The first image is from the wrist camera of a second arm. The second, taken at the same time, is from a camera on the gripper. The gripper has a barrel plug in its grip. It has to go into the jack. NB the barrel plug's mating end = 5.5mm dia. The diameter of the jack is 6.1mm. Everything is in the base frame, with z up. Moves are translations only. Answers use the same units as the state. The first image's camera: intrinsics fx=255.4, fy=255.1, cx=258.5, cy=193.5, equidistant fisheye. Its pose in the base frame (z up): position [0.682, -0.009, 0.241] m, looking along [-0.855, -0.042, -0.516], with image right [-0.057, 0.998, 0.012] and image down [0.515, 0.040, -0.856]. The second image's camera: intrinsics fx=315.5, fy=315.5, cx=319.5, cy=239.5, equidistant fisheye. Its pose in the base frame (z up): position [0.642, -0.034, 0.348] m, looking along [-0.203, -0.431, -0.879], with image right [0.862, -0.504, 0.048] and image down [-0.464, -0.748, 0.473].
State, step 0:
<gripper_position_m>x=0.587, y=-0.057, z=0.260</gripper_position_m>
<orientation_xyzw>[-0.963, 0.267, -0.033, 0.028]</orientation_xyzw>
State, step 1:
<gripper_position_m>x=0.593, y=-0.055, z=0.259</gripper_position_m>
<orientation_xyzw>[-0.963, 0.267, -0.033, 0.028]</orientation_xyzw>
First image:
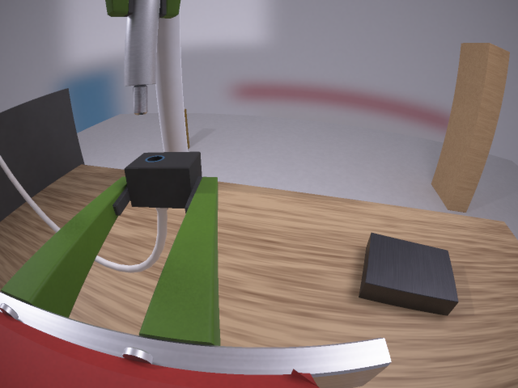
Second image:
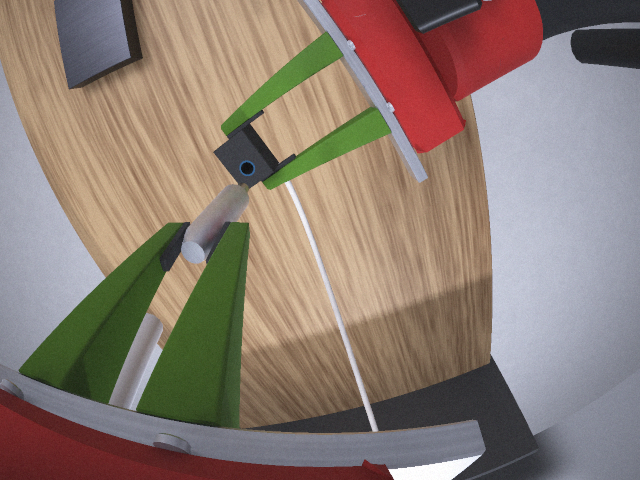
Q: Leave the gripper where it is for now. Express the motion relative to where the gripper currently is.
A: x=0.000, y=0.000, z=0.000

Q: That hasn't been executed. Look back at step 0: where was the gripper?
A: x=0.587, y=-0.057, z=0.260

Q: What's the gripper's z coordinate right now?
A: 0.259 m

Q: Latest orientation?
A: [-0.963, 0.267, -0.033, 0.028]
